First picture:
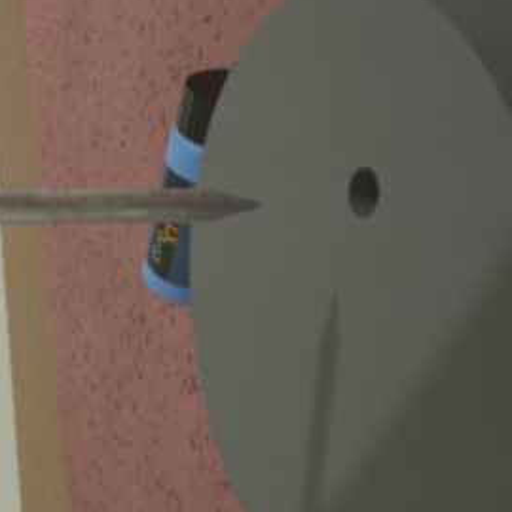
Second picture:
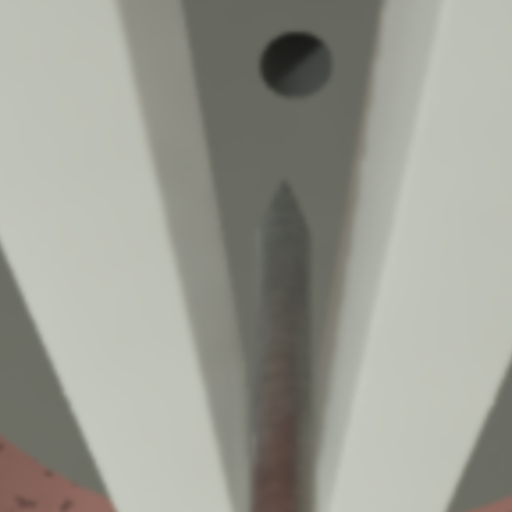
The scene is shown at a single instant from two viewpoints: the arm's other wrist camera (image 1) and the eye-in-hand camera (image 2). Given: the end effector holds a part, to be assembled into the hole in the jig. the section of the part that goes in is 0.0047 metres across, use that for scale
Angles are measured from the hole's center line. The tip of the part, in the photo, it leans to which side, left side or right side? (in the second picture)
right

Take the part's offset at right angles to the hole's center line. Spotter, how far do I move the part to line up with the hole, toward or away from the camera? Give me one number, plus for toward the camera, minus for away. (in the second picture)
+3.9 mm

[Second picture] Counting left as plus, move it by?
-1.7 mm
